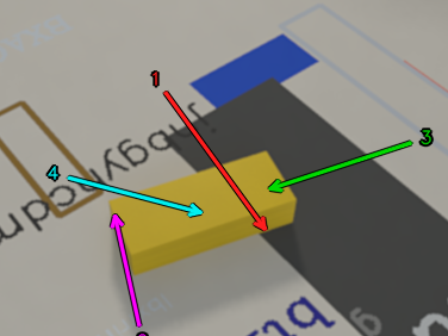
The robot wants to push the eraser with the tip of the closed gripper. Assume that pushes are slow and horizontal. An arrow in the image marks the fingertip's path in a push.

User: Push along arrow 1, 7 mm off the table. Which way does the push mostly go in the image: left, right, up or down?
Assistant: down

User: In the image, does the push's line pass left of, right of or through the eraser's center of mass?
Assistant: Right of it

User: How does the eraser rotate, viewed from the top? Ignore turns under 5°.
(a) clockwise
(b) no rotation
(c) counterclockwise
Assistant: a
